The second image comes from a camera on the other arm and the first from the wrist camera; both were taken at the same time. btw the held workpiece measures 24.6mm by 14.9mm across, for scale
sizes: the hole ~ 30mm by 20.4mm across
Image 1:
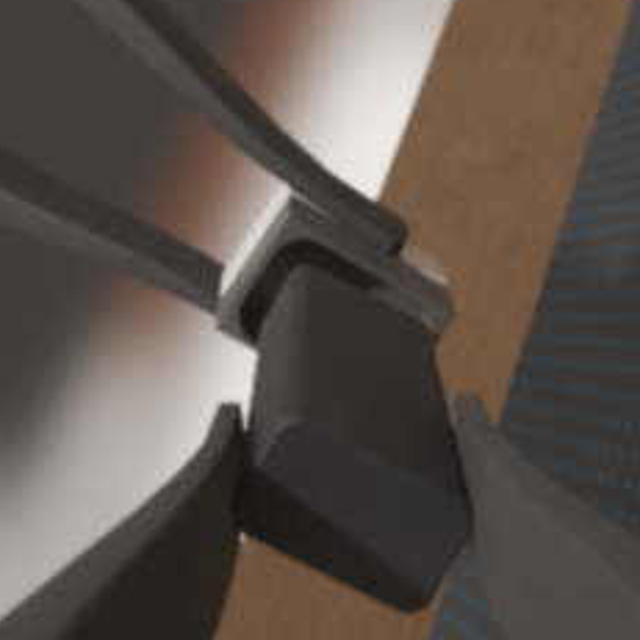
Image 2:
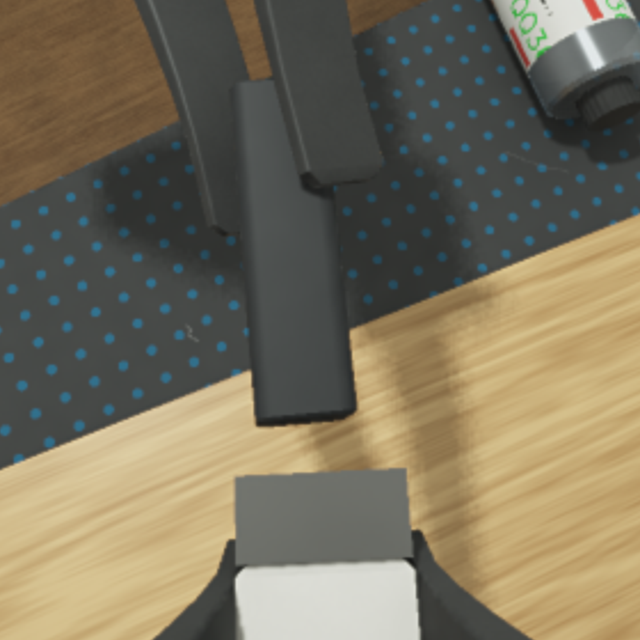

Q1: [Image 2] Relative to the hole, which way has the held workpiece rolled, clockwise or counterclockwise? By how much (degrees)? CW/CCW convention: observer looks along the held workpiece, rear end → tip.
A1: Counterclockwise, 5°
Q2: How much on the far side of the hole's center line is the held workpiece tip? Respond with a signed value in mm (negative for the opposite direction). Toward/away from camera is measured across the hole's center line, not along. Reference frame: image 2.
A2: 0.0
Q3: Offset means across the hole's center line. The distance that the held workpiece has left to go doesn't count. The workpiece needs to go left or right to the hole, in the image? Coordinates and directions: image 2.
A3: Right
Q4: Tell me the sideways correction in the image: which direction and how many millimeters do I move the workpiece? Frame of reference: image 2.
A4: Right, 2.4 mm
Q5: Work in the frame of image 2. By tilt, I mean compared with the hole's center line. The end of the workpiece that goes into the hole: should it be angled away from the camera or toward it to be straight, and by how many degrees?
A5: Toward the camera, 3°
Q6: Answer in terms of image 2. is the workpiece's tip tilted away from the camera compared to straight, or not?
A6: yes
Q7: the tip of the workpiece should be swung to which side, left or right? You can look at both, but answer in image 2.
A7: left
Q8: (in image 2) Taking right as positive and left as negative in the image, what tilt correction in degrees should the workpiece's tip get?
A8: -3°
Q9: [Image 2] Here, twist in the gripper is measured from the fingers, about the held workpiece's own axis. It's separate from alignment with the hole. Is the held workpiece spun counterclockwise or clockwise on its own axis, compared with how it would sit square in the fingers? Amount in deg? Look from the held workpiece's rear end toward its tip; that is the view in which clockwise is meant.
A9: Clockwise, 30°
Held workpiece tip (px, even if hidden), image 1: [345, 333]
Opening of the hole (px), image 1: [335, 322]
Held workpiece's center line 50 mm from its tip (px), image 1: [352, 509]
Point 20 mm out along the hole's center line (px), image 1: [340, 383]
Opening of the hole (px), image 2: [322, 477]
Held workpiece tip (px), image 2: [303, 421]
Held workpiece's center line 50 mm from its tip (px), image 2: [275, 117]
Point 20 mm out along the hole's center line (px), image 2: [315, 344]
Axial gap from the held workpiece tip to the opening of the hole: 8.3 mm
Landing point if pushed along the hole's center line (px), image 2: [306, 478]
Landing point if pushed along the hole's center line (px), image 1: [343, 310]
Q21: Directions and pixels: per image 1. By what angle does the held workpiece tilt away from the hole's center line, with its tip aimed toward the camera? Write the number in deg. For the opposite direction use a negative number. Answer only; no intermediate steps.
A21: -4
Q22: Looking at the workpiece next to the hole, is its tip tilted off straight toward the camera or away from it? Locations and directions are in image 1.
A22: Its tip is tilted off away from the camera.
